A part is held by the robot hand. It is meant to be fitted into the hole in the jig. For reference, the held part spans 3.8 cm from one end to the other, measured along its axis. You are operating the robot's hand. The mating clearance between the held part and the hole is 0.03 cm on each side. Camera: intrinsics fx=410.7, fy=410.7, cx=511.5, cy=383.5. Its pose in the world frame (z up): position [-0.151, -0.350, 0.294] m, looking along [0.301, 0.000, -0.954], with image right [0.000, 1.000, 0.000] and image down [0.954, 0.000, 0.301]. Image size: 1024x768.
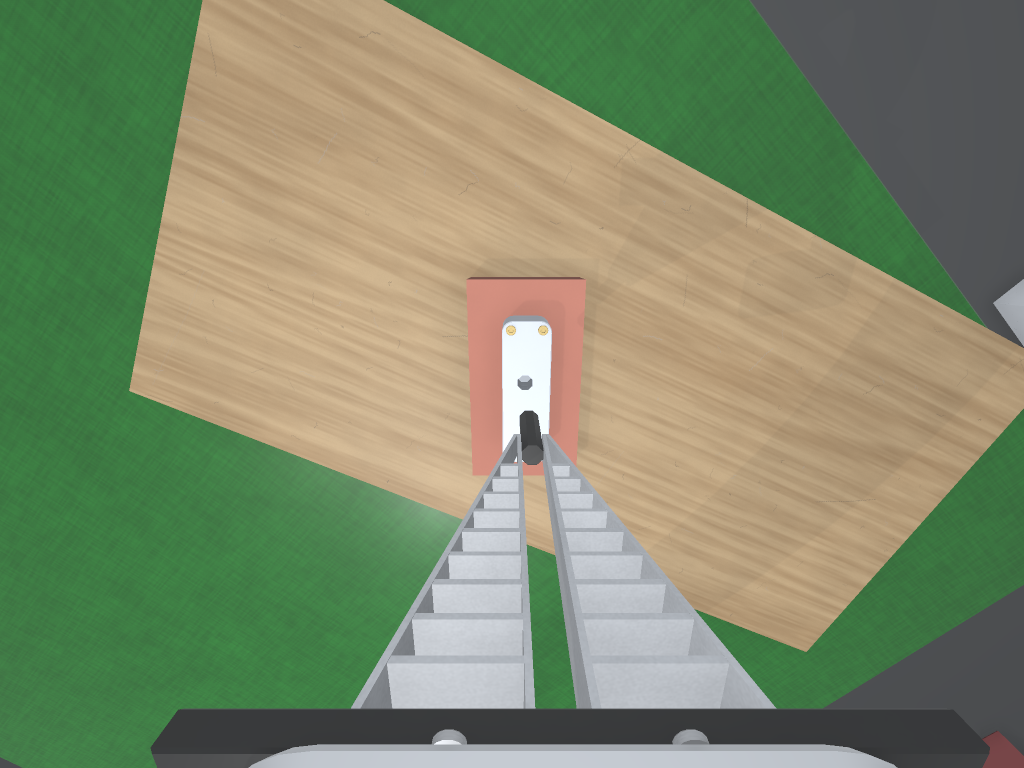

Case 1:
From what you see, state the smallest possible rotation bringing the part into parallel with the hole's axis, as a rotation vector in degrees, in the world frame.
[0, 0, 0]
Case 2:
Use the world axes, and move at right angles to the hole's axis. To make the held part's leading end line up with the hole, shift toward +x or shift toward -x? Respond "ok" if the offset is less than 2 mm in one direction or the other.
ok
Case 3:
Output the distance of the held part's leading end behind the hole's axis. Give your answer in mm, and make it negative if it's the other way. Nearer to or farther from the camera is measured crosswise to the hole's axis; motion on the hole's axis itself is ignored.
0.0
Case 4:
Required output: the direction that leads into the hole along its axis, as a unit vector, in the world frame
[0.00, 0.00, -1.00]
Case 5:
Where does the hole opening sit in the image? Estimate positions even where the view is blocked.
(525, 382)
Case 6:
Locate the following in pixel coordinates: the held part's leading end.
(528, 418)
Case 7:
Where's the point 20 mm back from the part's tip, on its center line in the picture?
(530, 436)
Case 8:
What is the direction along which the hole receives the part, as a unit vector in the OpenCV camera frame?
[0.00, -0.30, 0.95]
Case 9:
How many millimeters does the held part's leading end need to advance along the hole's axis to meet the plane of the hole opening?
58.3 mm
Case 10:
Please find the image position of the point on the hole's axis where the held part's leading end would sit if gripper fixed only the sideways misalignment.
(528, 418)
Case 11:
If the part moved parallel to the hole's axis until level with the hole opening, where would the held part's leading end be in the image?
(525, 382)
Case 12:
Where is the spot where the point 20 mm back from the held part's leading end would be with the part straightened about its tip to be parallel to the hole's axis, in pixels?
(530, 436)
